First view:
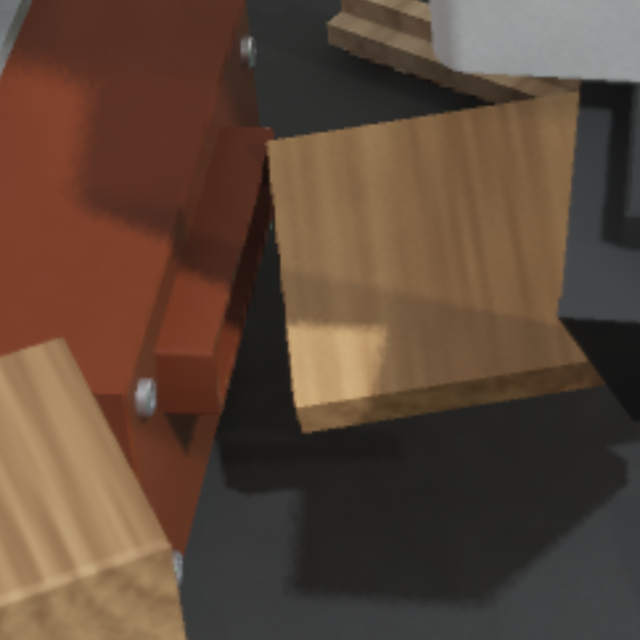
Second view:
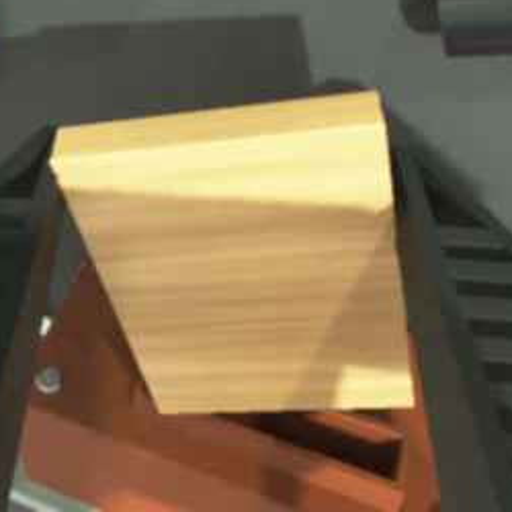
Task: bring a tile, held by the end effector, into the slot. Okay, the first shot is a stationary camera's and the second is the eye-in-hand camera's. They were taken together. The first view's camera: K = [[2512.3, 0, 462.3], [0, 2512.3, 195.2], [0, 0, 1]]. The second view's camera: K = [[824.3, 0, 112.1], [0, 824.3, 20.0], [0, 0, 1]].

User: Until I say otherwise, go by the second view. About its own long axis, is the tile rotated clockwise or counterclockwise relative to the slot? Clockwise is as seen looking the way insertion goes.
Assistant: counterclockwise
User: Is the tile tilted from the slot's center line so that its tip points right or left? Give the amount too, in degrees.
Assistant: 12° right
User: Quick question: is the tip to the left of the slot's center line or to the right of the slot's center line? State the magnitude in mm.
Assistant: 2 mm right
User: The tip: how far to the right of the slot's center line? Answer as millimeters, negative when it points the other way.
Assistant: 2
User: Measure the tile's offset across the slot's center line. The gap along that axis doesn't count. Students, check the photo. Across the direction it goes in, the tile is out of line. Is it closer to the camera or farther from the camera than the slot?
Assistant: Farther
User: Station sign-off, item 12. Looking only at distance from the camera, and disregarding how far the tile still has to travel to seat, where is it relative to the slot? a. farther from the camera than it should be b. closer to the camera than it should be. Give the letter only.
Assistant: a
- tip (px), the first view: (283, 282)
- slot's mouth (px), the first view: (248, 265)
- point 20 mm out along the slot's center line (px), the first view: (406, 271)
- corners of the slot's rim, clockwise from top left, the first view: (272, 141), (277, 185), (221, 400), (215, 354)
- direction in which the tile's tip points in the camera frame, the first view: [-0.99, 0.16, -0.01]
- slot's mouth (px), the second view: (268, 412)
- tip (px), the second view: (281, 393)
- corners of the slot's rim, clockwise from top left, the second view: (157, 352), (401, 437), (395, 480), (143, 388)
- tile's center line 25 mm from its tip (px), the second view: (257, 302)
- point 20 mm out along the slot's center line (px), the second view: (277, 342)
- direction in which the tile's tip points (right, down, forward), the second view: [0.26, 0.79, 0.56]
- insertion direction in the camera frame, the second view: [0.04, 0.81, 0.58]
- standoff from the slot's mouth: 5 mm
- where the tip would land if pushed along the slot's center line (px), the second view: (279, 408)
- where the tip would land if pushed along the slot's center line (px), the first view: (247, 281)
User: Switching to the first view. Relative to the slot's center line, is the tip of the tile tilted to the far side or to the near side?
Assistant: near side
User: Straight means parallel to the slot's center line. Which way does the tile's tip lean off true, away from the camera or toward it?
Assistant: Toward
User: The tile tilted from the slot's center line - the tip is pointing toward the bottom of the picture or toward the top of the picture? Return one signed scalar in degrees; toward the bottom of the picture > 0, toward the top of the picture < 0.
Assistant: 11
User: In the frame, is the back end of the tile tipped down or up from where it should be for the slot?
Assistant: up
